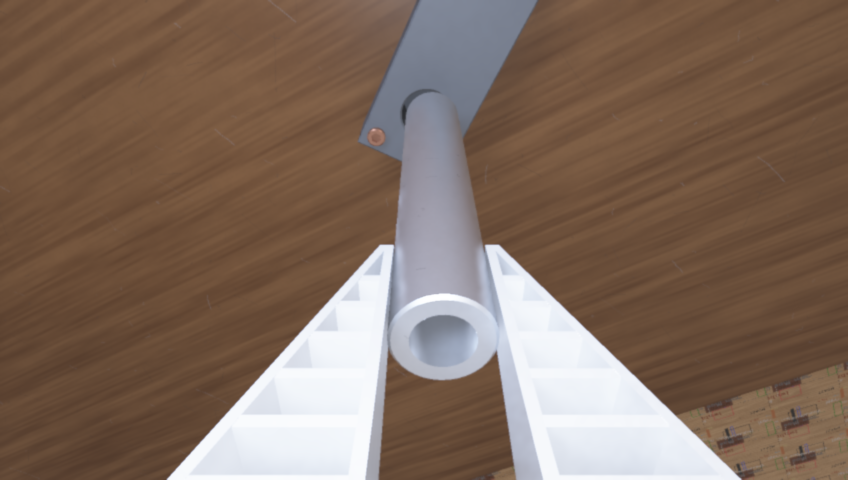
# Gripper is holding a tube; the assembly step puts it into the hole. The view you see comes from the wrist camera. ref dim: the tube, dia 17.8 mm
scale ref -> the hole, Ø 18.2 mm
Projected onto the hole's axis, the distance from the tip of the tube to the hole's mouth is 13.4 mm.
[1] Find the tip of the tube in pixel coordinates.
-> (432, 118)

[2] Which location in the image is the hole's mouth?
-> (426, 115)

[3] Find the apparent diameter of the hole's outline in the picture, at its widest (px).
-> 50 px

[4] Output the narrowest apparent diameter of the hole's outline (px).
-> 48 px

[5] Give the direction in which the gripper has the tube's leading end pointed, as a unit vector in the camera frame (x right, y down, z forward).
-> [0.00, -0.52, 0.86]

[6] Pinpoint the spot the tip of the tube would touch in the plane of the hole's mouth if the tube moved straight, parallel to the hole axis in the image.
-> (431, 106)

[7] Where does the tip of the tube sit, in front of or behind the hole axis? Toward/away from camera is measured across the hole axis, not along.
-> in front

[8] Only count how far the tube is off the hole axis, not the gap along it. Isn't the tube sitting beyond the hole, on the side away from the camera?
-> No
